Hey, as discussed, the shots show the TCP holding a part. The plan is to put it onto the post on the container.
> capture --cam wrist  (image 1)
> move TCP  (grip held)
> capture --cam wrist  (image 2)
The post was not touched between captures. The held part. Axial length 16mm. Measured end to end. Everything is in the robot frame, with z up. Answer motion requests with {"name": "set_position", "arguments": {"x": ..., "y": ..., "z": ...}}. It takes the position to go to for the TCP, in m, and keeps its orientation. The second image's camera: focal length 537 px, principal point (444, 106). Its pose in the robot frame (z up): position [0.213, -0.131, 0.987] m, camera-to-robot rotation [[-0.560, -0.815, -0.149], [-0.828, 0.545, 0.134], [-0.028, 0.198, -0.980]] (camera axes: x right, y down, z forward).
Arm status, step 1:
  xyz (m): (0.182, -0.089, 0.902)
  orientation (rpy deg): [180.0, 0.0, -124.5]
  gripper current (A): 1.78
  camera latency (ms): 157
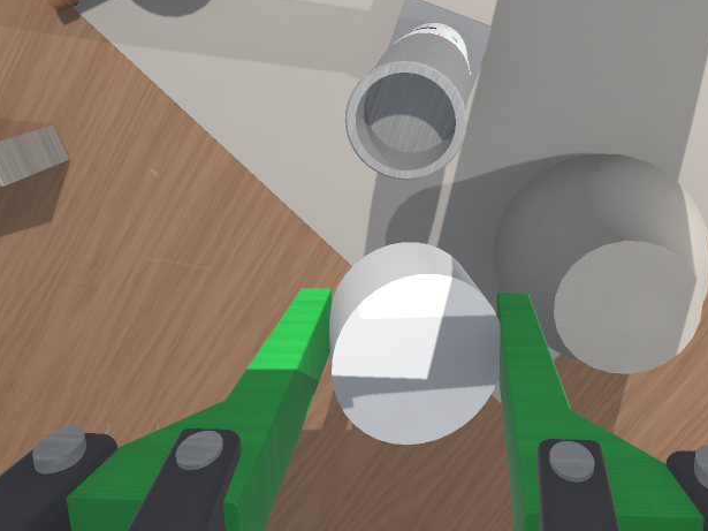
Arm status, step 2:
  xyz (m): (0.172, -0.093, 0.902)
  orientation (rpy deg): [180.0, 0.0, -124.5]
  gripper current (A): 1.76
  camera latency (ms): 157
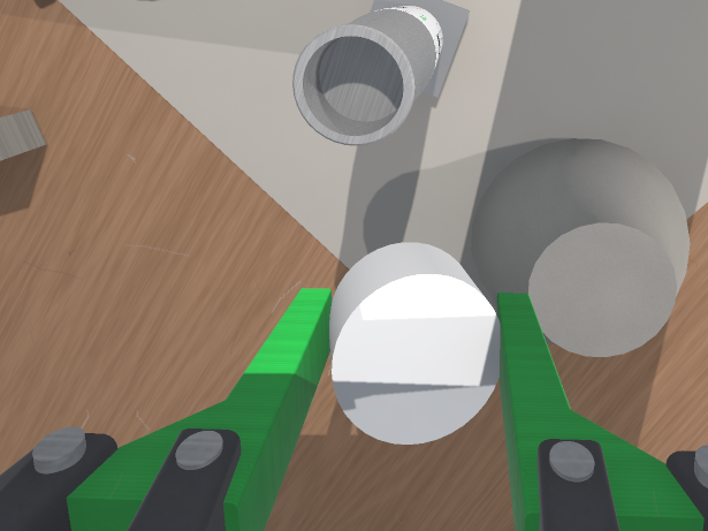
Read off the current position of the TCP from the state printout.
(0.172, -0.093, 0.902)
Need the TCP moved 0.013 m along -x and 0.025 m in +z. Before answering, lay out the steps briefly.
Now at (0.172, -0.093, 0.902)
Move by (-0.013, 0.000, 0.025)
x: 0.172 - 0.013 = 0.159
y: -0.093 + 0.000 = -0.093
z: 0.902 + 0.025 = 0.927
Final answer: {"name": "set_position", "arguments": {"x": 0.159, "y": -0.093, "z": 0.927}}
